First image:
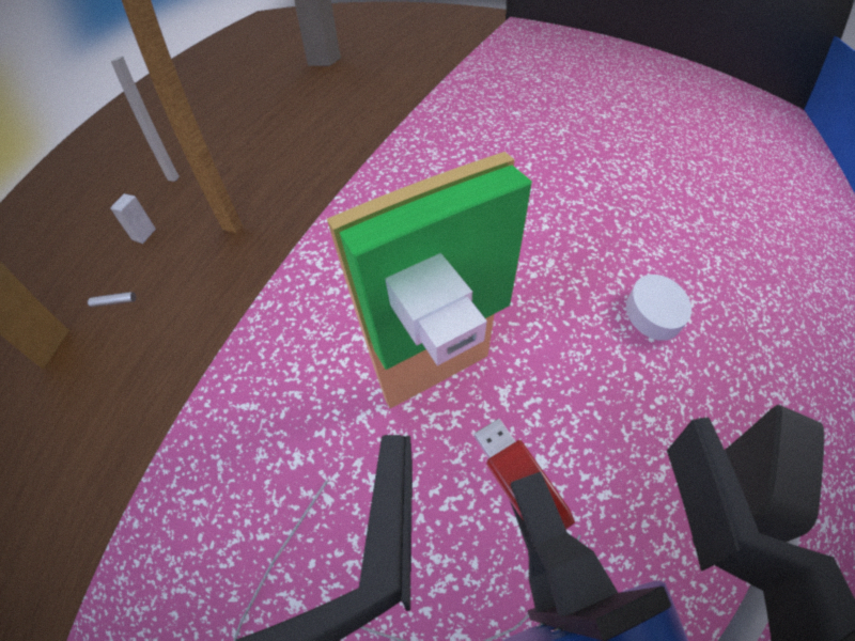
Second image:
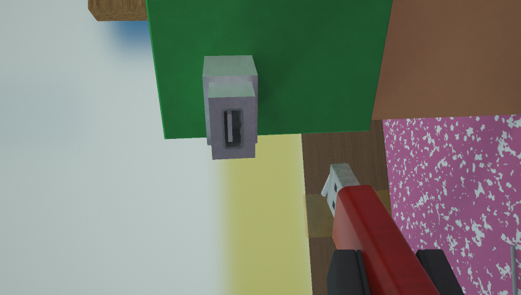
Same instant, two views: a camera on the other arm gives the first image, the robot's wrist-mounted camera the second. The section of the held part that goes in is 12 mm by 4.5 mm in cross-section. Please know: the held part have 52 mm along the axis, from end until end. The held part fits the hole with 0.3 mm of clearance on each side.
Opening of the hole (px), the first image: (461, 343)
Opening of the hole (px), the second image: (232, 129)
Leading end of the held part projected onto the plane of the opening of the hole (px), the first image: (453, 378)
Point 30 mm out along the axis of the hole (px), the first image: (507, 407)
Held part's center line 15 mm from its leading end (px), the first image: (507, 457)
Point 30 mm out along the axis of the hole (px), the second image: (237, 187)
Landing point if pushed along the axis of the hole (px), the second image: (314, 135)
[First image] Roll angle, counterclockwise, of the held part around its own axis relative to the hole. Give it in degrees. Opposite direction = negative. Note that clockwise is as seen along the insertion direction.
1
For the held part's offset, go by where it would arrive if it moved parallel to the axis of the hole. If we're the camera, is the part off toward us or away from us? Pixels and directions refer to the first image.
away from us
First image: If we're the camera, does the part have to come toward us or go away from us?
toward us
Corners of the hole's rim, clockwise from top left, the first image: (447, 348), (476, 332), (475, 339), (447, 355)
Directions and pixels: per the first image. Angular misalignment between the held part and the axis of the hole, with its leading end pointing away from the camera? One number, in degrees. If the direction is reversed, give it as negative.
0
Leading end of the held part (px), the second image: (337, 182)
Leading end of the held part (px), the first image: (486, 427)
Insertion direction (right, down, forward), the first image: [-0.49, -0.71, 0.50]
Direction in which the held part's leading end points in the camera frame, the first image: [-0.49, -0.71, 0.50]
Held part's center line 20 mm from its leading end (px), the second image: (363, 237)
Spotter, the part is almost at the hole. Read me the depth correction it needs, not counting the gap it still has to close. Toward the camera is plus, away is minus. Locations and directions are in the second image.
+10.5 mm
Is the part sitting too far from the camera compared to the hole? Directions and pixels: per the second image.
Yes
